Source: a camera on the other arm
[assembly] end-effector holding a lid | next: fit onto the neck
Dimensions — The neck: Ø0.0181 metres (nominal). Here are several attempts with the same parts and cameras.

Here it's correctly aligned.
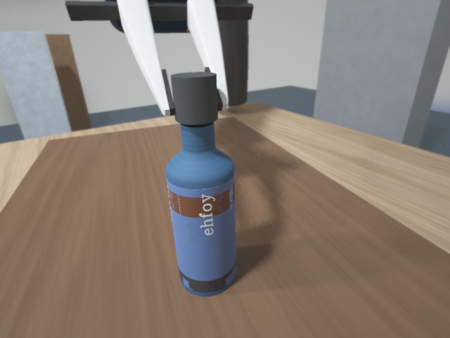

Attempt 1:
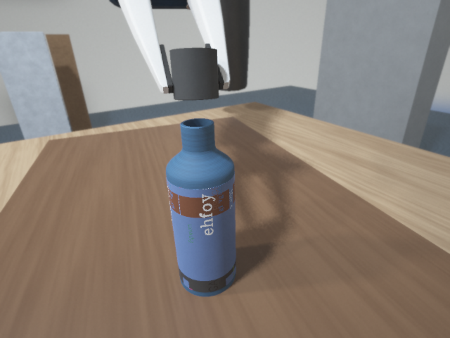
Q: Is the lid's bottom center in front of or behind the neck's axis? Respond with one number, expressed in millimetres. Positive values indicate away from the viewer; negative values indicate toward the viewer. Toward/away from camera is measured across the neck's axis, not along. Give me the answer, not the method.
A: -3
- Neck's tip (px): [197, 122]
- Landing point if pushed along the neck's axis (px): [198, 124]

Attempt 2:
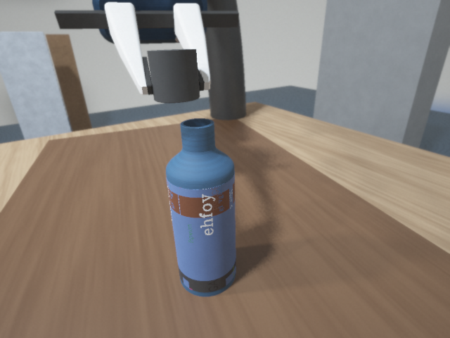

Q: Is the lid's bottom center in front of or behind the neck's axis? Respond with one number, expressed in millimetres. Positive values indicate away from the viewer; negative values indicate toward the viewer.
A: -2
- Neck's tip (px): [197, 122]
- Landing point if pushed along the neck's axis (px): [180, 124]

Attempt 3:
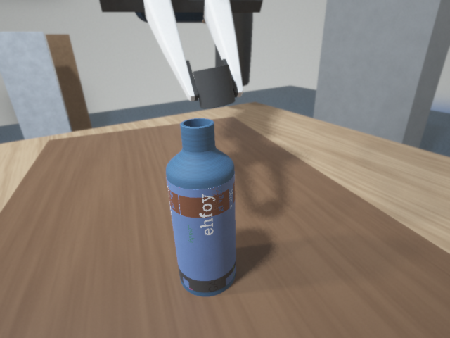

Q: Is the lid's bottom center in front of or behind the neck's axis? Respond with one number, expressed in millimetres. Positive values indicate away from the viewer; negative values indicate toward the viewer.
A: +32
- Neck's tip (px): [197, 122]
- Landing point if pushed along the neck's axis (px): [218, 107]

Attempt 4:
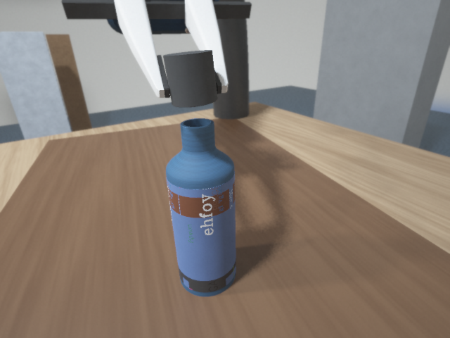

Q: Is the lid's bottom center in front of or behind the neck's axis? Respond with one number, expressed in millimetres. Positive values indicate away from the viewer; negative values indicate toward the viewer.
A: -6
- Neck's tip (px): [197, 122]
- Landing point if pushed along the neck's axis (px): [196, 125]

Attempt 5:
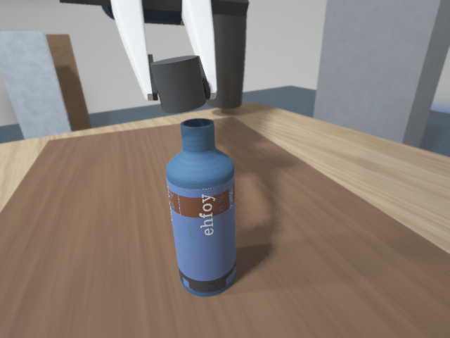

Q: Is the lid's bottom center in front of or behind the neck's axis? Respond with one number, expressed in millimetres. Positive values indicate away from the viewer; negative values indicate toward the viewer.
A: -1
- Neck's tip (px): [197, 122]
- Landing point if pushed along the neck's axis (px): [186, 123]

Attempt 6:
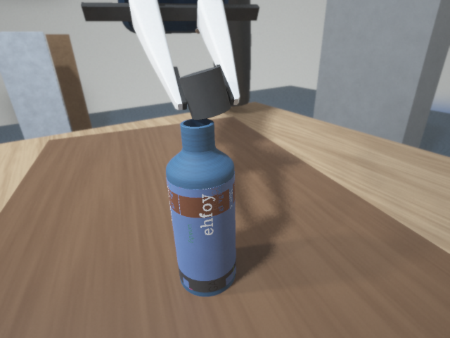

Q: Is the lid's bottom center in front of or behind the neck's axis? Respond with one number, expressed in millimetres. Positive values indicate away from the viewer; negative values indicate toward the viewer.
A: +8
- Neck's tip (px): [197, 122]
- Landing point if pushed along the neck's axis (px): [211, 117]

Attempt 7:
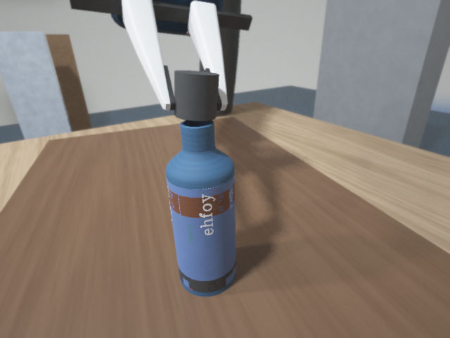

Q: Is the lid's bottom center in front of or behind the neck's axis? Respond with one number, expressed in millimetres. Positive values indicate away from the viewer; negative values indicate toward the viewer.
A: +4
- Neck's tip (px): [197, 122]
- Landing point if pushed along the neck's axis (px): [195, 120]
